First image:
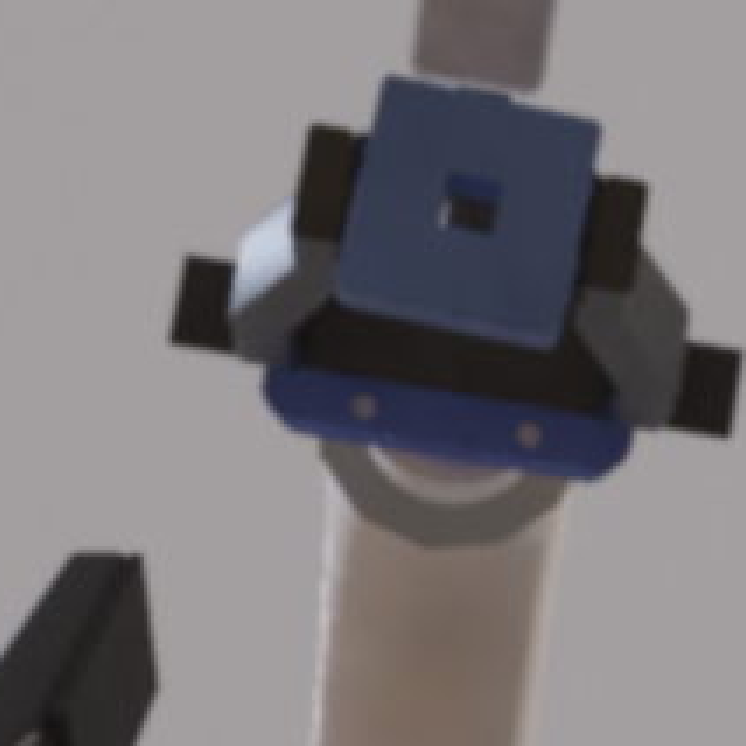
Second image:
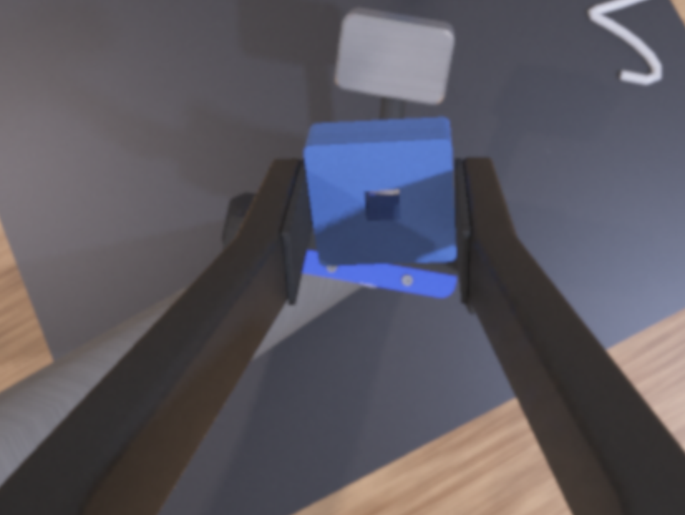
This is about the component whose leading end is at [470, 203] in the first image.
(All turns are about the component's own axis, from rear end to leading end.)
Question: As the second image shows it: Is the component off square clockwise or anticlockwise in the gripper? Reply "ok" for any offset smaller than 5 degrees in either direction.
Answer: ok
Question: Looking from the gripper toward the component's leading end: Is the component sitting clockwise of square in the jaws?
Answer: No
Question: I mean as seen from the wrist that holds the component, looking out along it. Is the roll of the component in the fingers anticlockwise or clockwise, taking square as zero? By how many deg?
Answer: Anticlockwise, 3 degrees
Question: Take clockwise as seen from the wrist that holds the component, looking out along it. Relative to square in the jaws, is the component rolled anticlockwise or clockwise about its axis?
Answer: Anticlockwise
